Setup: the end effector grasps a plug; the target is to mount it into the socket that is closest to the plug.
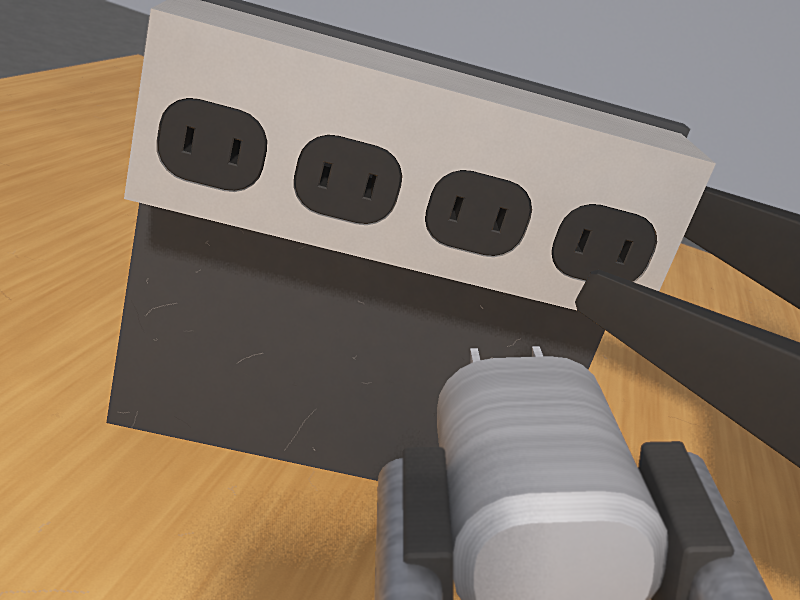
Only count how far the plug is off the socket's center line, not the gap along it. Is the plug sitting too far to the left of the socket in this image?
Yes
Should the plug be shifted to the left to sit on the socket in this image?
No
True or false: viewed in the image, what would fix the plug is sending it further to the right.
True
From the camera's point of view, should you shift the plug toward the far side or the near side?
The near side
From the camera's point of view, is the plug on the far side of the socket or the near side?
The far side
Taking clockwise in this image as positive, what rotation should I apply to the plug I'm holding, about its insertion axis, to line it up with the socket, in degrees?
+17°
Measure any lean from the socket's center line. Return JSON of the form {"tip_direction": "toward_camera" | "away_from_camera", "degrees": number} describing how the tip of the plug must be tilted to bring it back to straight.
{"tip_direction": "toward_camera", "degrees": 2}
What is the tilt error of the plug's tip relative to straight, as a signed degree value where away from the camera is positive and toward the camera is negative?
+2°
